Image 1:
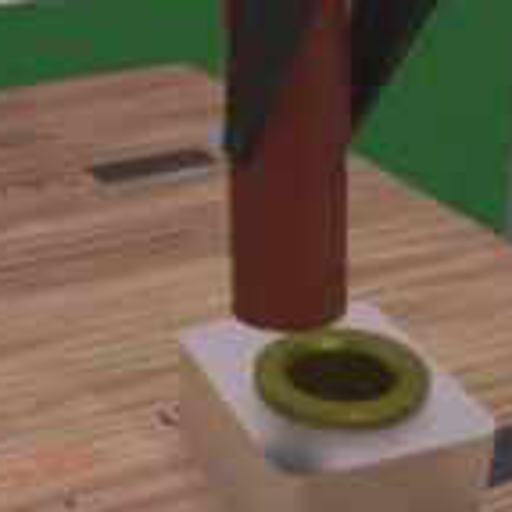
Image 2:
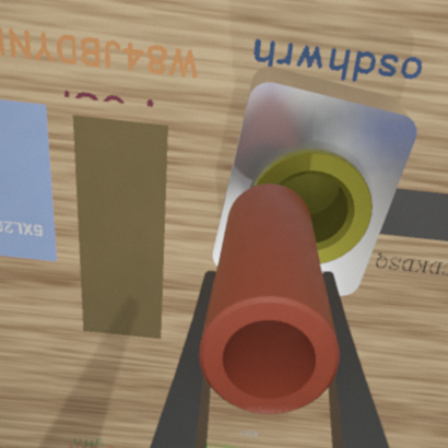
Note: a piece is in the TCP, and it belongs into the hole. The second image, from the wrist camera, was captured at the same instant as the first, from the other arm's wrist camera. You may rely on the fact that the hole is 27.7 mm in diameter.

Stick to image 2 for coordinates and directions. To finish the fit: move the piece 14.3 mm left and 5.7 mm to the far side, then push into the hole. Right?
Not yet. That move goes the wrong way. Tilt the piece's tail end 5° to the far side, pivoting on its tip. Shift the piece 14.3 mm right and 5.7 mm to the far side. Then guide it straight in.
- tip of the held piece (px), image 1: [289, 309]
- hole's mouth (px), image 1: [342, 368]
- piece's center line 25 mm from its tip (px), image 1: [288, 209]
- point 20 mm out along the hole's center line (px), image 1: [348, 297]
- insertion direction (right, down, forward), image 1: [-0.01, 0.87, 0.50]
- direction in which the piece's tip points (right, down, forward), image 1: [0.04, 0.90, 0.44]
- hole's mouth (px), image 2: [310, 212]
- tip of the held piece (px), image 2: [268, 224]
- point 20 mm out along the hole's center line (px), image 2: [314, 237]
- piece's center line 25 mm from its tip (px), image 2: [268, 255]
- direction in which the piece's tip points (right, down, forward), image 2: [0.03, -0.38, 0.93]
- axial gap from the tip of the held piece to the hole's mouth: 19.2 mm
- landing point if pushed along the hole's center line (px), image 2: [269, 201]
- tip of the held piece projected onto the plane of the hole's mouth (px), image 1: [285, 378]
